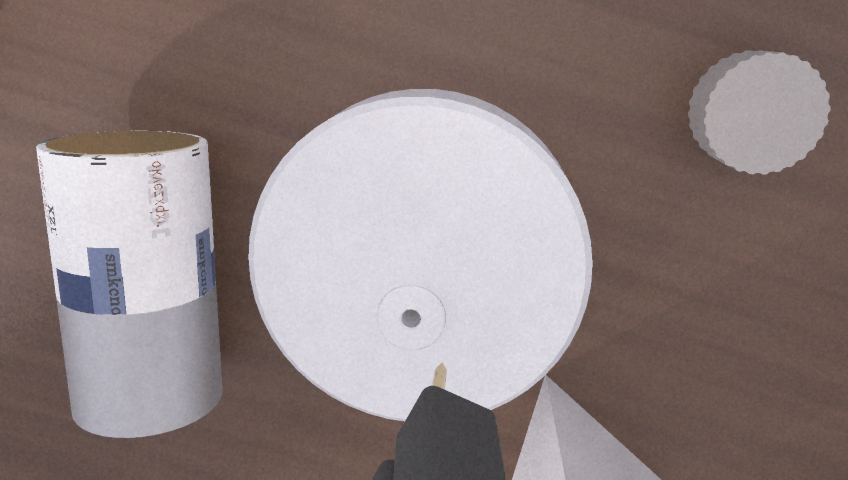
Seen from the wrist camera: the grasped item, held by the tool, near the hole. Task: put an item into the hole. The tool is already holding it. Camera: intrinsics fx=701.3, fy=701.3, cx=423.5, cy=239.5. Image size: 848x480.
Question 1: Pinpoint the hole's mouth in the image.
[410, 319]
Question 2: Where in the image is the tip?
[442, 363]
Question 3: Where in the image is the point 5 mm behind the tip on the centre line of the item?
[440, 375]
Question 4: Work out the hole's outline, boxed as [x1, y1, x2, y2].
[401, 310, 420, 328]
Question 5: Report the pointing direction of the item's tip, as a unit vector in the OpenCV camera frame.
[0.09, -0.28, 0.96]
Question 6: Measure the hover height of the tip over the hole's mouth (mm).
22.2 mm
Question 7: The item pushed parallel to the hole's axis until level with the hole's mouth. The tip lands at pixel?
[447, 315]
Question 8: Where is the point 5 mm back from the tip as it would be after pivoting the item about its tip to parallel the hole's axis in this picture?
[440, 376]
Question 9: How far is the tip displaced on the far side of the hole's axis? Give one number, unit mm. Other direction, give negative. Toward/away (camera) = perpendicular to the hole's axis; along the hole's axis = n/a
-2.4
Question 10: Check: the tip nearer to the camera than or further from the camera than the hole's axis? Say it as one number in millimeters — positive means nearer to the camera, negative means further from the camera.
2.4
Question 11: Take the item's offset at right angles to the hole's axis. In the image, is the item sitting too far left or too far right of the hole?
Right
